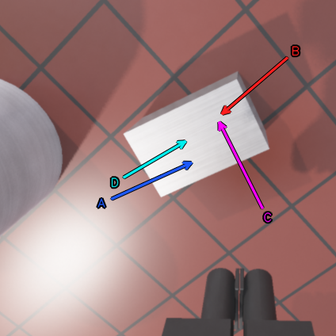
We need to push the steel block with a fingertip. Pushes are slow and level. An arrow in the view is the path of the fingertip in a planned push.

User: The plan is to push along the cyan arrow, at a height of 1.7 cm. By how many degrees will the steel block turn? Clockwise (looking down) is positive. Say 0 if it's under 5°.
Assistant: 0

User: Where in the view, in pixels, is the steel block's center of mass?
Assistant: (200, 132)

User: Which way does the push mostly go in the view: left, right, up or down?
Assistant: right

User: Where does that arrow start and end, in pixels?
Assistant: From (124, 177) to (184, 141)
